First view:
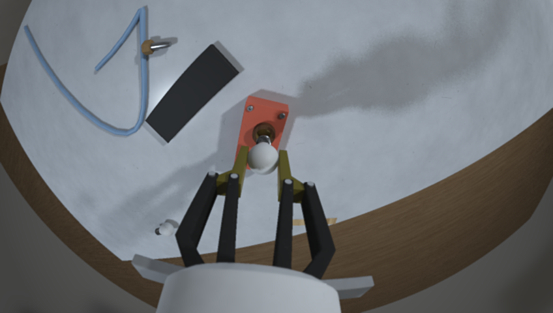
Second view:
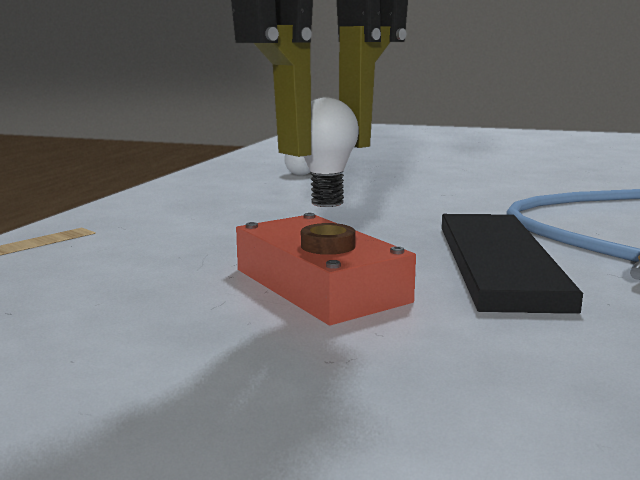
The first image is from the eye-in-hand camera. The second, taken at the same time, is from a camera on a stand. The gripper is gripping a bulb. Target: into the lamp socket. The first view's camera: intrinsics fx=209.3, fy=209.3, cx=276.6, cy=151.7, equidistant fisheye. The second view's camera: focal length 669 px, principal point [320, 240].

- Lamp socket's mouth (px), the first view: [263, 135]
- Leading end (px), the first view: [263, 141]
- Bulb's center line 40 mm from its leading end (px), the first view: [262, 166]
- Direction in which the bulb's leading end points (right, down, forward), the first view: [-0.04, -0.53, 0.85]
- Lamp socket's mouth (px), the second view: [328, 230]
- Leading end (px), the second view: [327, 203]
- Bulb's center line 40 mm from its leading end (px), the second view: [325, 105]
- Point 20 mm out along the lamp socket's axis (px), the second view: [328, 183]
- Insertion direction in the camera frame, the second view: [0.00, 0.96, 0.29]
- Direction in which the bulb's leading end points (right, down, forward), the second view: [0.02, 0.95, 0.32]
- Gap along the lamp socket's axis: 11.9 mm
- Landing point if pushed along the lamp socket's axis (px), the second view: [327, 230]
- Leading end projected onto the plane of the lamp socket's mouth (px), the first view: [264, 135]

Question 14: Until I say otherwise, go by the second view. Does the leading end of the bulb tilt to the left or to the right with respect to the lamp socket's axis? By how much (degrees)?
Right, 1.2 deg

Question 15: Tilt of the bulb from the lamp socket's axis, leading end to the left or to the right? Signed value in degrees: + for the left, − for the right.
-1.2

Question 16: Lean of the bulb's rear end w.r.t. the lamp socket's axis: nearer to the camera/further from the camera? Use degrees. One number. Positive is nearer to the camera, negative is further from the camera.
+1.7

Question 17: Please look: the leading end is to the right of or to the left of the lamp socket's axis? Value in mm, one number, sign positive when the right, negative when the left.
-0.2
